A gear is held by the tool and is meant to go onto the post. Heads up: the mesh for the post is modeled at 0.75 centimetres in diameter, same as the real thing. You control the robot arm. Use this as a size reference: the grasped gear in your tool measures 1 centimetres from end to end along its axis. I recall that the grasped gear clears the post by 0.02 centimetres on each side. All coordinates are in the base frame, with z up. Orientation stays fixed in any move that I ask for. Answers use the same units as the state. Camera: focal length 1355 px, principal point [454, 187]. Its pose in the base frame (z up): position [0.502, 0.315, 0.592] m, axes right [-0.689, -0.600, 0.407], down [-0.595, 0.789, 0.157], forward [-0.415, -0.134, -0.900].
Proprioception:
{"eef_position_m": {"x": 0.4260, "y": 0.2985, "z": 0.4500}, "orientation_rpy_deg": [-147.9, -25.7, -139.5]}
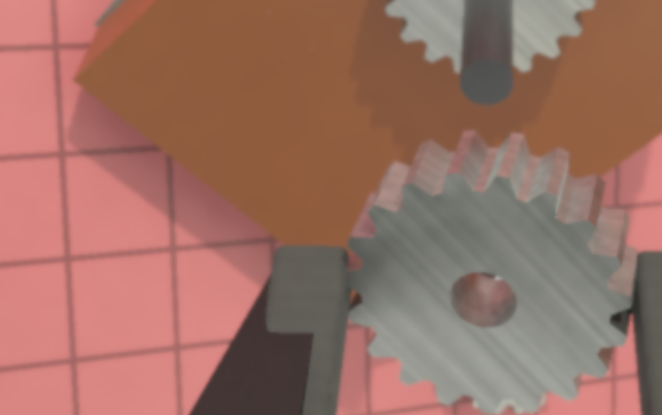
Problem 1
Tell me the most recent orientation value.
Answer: [-147.9, -25.7, -139.5]

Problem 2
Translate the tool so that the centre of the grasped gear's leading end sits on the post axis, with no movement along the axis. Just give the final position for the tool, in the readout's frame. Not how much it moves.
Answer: {"x": 0.4296, "y": 0.2978, "z": 0.4505}
